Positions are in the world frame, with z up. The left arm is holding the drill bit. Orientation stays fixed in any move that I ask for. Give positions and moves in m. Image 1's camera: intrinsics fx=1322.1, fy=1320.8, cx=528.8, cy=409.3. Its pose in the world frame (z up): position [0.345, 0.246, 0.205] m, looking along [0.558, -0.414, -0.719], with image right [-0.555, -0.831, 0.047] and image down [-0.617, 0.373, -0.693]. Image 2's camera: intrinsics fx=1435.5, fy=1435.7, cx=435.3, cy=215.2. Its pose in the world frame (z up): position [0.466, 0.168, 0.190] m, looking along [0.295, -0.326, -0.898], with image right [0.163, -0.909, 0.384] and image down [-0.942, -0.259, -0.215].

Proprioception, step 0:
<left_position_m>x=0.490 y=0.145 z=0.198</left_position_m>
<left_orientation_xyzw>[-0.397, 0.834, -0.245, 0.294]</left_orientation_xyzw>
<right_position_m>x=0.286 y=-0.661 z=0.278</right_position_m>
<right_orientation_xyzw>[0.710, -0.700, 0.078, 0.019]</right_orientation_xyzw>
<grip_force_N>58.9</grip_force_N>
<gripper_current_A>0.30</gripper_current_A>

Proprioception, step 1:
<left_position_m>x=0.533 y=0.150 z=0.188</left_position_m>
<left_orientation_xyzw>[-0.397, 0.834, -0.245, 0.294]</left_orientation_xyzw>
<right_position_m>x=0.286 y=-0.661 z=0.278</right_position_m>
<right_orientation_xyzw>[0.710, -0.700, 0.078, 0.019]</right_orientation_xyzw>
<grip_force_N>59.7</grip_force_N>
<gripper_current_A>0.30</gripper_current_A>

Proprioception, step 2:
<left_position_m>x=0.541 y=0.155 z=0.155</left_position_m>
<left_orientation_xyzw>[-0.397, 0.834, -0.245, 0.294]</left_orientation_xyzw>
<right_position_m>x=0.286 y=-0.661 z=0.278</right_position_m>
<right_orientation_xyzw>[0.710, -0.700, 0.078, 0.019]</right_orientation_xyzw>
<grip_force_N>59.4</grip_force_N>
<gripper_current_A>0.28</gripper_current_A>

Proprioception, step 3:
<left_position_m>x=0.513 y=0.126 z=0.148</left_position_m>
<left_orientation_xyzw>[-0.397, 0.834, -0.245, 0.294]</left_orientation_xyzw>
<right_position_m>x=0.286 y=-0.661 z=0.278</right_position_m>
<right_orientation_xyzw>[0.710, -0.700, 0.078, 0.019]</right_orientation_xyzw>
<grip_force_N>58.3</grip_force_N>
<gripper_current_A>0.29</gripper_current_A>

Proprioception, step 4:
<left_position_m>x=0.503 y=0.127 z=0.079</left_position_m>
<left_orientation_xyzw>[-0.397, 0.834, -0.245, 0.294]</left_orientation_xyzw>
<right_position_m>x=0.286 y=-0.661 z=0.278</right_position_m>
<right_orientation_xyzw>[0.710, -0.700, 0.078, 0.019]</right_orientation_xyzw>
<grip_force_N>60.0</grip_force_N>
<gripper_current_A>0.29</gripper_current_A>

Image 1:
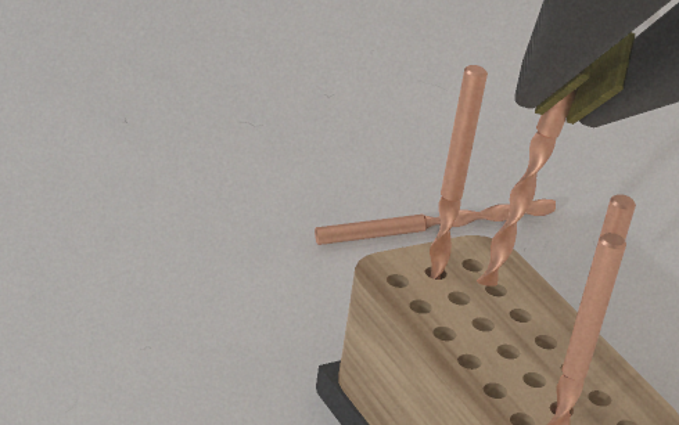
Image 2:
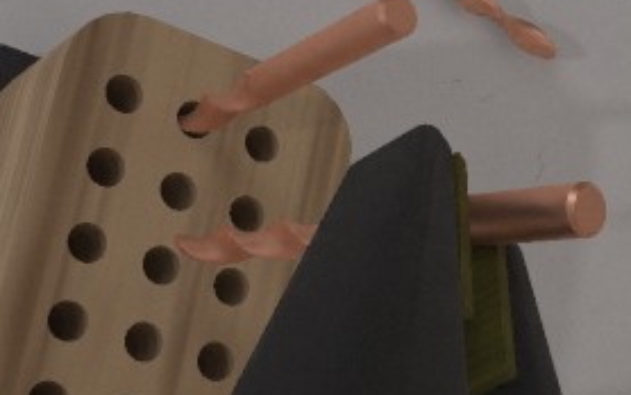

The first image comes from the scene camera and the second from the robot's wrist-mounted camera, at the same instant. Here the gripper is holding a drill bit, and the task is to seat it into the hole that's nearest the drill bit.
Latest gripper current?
0.29 A
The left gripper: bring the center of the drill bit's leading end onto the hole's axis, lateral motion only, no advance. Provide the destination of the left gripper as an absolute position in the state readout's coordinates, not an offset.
x=0.503 y=0.126 z=0.079
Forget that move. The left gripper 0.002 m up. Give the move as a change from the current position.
x=0.000 y=0.000 z=0.002
